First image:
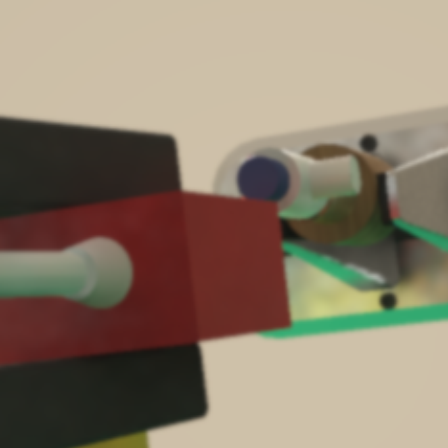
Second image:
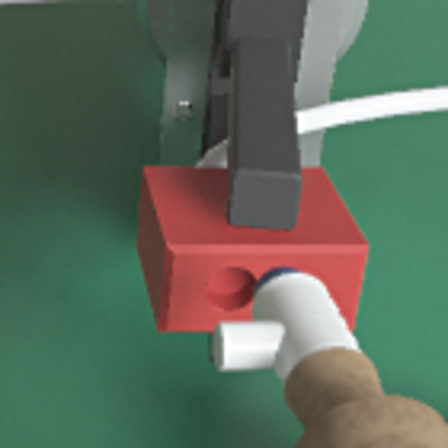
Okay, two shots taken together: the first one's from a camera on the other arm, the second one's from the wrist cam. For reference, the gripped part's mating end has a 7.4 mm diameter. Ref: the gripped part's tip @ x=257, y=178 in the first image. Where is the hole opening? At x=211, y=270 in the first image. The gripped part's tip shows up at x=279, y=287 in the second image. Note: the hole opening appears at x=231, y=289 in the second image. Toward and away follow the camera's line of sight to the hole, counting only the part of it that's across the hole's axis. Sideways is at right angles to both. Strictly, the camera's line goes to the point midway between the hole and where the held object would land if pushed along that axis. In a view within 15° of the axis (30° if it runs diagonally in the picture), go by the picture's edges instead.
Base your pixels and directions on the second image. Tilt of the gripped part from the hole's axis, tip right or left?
Left
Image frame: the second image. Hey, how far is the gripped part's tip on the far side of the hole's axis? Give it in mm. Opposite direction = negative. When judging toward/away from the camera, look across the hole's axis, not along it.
-13
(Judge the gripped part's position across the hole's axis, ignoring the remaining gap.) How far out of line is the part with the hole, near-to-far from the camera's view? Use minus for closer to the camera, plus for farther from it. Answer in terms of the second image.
-13 mm
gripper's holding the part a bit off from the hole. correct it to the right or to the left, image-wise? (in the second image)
to the left
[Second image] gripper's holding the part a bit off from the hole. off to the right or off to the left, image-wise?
to the right
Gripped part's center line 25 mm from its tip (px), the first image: x=303, y=188
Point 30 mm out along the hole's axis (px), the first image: x=284, y=268
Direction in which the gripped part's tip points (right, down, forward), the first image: [-0.30, 0.05, -0.95]
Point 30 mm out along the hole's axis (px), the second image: x=270, y=392
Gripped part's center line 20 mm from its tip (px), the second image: x=319, y=363
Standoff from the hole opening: 24 mm
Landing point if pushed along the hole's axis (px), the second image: x=246, y=211
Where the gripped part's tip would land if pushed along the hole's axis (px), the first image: x=194, y=168
